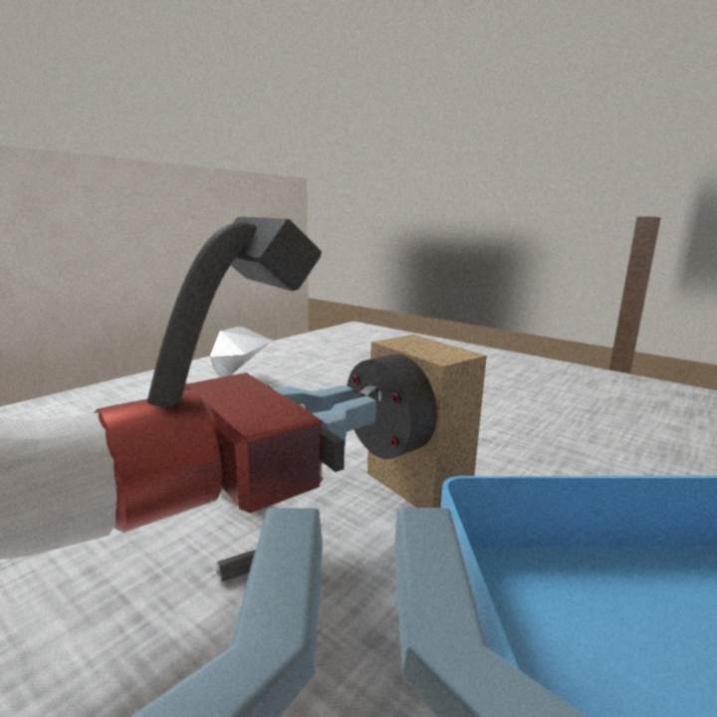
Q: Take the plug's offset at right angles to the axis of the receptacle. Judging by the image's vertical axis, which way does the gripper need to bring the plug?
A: Down

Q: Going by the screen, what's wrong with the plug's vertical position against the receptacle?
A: It's high

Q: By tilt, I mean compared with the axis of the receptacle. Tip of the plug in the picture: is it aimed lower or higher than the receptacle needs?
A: higher

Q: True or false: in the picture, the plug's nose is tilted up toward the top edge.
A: True

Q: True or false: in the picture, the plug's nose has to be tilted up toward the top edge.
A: False

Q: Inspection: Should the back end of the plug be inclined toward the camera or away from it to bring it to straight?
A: The back end should be inclined 16° away from the camera.

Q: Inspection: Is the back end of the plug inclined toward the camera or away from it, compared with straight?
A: The back end is inclined 16° toward the camera.

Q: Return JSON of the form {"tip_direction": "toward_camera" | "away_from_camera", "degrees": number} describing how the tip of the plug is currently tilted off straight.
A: {"tip_direction": "away_from_camera", "degrees": 16}
